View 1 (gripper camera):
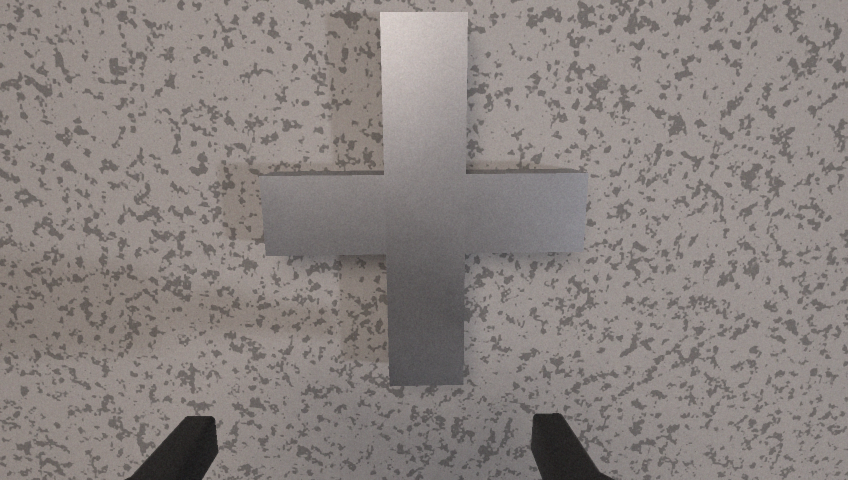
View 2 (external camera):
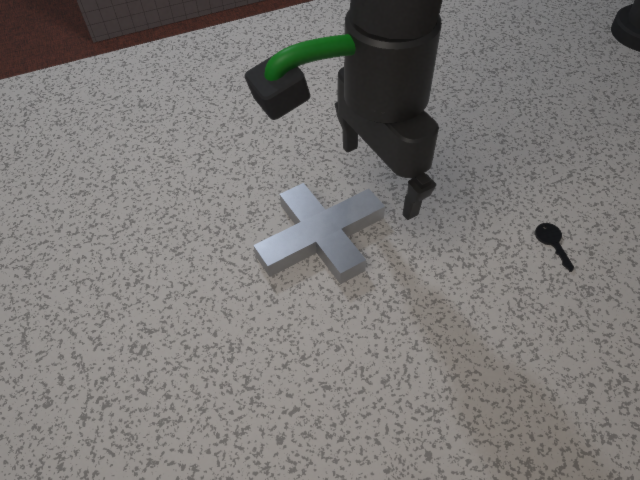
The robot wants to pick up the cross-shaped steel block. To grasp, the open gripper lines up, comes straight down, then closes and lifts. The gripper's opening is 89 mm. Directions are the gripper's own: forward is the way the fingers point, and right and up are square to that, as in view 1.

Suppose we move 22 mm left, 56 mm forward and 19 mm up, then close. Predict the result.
A finger hits the cross-shaped steel block on the way in.

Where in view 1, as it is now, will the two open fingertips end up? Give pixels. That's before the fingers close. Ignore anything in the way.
(210, 302) and (442, 302)

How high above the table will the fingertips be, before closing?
11 mm

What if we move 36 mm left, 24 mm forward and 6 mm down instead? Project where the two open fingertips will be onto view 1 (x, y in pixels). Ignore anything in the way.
(136, 408) and (406, 406)
